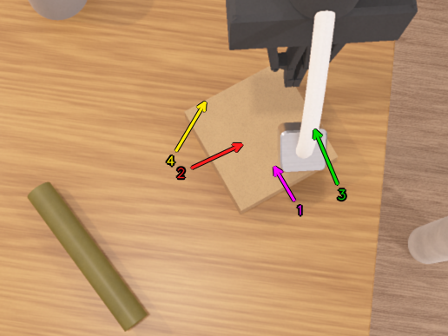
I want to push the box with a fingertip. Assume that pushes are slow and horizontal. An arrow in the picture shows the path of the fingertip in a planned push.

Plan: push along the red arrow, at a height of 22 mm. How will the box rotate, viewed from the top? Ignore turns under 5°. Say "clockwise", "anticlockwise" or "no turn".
no turn

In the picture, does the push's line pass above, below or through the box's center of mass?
Through it

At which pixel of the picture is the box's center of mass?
(259, 137)

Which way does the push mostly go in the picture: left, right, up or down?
right

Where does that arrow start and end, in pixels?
From (192, 167) to (241, 144)
